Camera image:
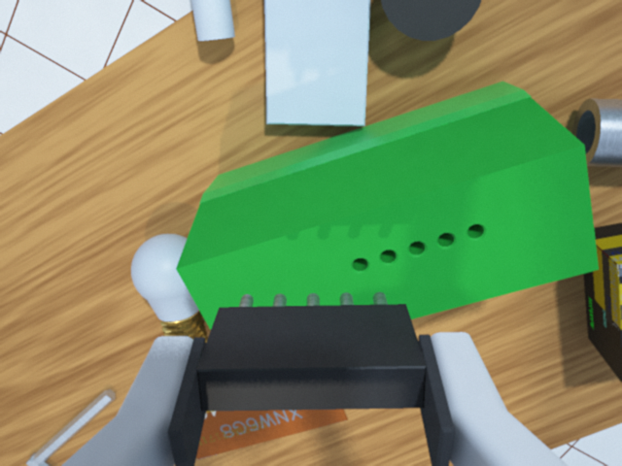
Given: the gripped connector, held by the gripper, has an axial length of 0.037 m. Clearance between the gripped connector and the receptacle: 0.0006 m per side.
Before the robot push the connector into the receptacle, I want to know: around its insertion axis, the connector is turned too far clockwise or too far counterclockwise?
Too far clockwise

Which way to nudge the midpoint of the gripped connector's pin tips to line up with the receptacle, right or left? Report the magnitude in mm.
right, 28 mm

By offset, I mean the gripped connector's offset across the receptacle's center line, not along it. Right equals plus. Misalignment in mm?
-28 mm

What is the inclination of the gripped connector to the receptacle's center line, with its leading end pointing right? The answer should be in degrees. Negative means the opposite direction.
-1

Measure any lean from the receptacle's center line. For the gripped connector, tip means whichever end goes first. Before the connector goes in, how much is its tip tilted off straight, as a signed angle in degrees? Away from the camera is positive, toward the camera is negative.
+11°

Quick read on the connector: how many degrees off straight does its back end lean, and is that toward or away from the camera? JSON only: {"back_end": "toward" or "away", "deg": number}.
{"back_end": "toward", "deg": 11}
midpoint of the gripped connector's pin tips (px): [313, 298]
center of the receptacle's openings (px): [417, 249]
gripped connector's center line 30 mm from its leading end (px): [312, 368]
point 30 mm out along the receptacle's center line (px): [438, 320]
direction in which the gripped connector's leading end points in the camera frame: [0.01, -0.33, 0.94]
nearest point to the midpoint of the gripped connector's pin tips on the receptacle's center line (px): [429, 290]
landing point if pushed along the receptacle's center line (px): [313, 256]
